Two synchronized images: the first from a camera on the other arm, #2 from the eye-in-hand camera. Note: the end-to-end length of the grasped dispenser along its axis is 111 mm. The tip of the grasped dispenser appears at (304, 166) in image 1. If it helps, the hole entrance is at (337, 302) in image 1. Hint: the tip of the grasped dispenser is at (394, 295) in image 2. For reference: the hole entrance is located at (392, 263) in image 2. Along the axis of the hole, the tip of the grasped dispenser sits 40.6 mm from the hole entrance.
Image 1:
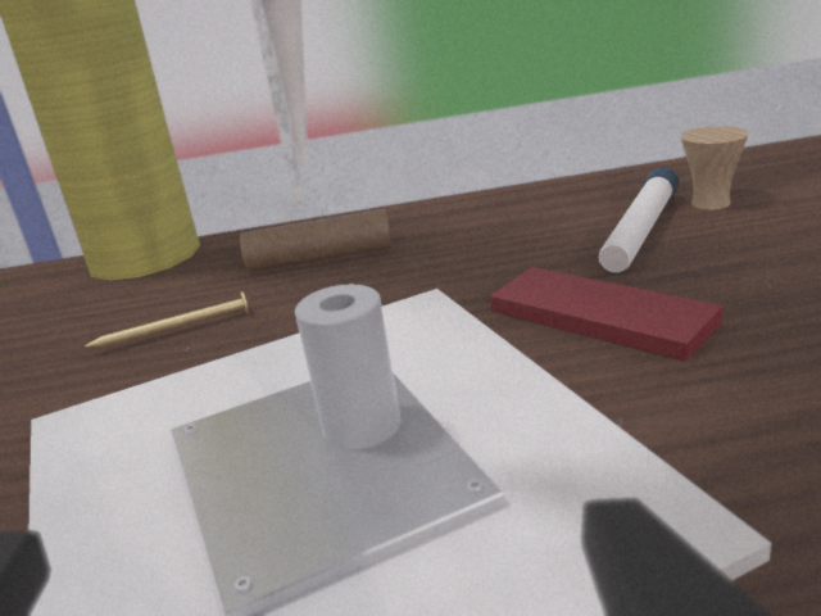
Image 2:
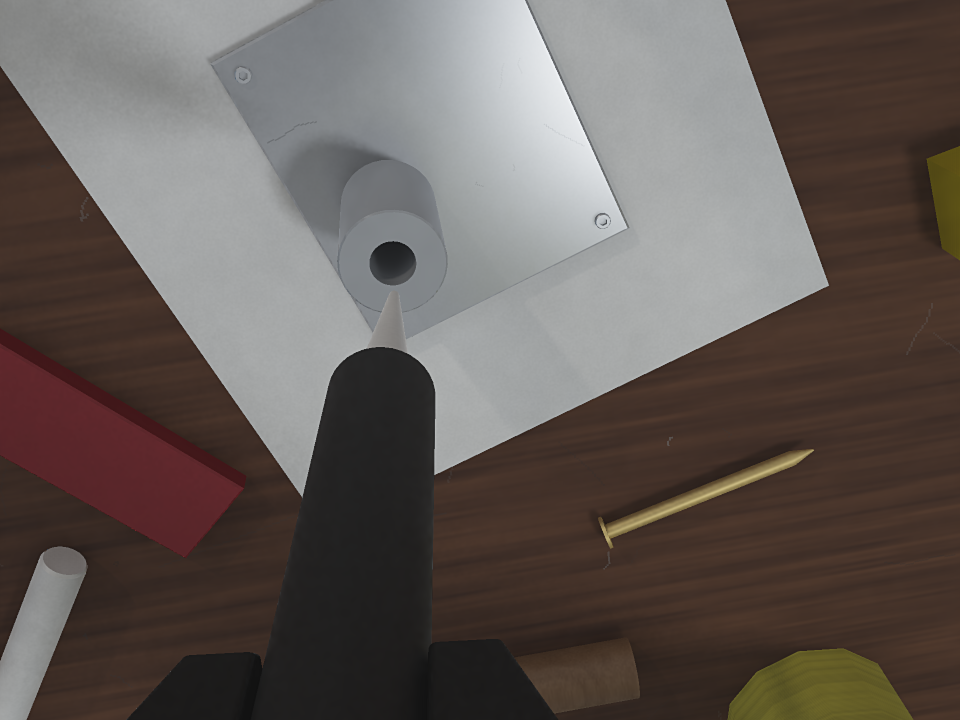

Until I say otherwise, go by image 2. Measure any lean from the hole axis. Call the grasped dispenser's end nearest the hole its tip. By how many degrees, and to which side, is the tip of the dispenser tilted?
4° to the right
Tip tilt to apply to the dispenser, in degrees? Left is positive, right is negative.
+4°
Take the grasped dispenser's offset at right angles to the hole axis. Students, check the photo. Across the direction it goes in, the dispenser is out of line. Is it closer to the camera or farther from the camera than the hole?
Closer
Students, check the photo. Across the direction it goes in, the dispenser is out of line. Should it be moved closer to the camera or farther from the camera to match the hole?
Farther
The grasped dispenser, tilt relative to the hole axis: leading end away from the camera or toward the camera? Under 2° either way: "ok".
ok
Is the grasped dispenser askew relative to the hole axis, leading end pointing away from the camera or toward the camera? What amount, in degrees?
Away, 1°
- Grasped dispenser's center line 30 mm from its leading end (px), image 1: (285, 32)
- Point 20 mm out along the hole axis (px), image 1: (323, 233)
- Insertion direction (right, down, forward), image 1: [0.13, 0.89, 0.44]
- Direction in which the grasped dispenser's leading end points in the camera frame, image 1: [0.07, 0.88, 0.47]
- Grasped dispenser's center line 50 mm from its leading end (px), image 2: (377, 433)
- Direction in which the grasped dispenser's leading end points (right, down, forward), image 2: [-0.03, -0.41, 0.91]
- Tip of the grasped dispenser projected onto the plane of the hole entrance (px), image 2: (388, 221)
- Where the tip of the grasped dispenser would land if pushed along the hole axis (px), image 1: (335, 318)
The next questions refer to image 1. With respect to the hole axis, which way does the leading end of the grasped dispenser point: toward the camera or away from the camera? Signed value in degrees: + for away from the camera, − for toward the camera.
2
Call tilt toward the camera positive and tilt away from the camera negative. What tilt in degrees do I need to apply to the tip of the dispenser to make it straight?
+2°
